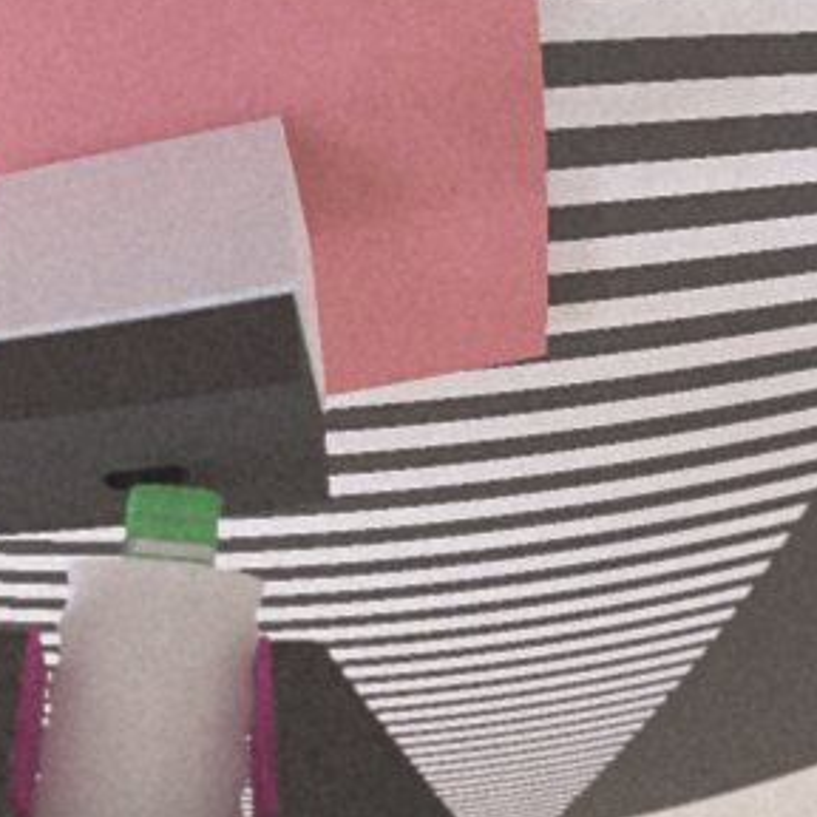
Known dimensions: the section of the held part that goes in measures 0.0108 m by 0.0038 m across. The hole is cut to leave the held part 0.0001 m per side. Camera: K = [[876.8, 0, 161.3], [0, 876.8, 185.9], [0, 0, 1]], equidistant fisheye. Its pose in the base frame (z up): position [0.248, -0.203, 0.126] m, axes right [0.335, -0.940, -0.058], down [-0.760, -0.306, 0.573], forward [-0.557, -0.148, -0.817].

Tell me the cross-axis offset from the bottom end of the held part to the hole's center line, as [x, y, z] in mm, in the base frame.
[-1.4, 3.4, 0.0]
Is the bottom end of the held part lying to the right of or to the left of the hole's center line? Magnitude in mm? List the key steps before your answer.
Leading end at (176, 493), hole at (146, 478)
Gap along the axis ≈ 2.2 mm
Pushed straight in, it lands at (176, 478)
Its miss has a component of 30.7 px right
Scale that way ≈ 8.26 px/mm
Offset = 30.7 / 8.26 = 3.7 mm
Final answer: 3.7 mm right
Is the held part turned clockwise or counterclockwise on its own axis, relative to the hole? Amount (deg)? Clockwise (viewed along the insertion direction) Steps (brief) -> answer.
Across its leading end, its midline runs from (133, 489) to (218, 497)
Matched to the hole, that would run from (136, 494) to (217, 492)
So it's rolled about 17° clockwise
Final answer: 17° clockwise
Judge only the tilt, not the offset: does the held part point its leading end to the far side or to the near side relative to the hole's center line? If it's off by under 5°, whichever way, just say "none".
Near side
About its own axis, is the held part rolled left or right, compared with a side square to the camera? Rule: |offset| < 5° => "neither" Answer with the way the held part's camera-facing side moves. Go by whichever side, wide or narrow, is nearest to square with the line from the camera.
neither
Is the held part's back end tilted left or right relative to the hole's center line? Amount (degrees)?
3° left
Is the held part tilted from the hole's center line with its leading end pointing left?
No
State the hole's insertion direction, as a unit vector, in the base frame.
[0.00, 0.00, -1.00]
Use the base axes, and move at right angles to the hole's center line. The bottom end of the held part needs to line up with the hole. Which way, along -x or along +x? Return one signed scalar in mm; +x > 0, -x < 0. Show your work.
Move right ≈ -3.7 mm, along [0.30, -0.96, 0.00]
Move to the far side ≈ 0.3 mm, along [-0.96, -0.30, 0.00]
x: -3.7 × 0.3 + 0.3 × -0.96 = -1.4 mm
Final answer: -1.4
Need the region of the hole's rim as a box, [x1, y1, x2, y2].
[102, 465, 190, 490]
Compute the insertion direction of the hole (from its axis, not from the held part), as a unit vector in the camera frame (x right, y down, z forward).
[0.06, -0.57, 0.82]
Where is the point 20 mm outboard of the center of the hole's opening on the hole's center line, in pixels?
(133, 623)
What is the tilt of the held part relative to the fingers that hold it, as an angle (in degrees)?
12
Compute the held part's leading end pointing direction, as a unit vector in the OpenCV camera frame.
[0.11, -0.71, 0.69]
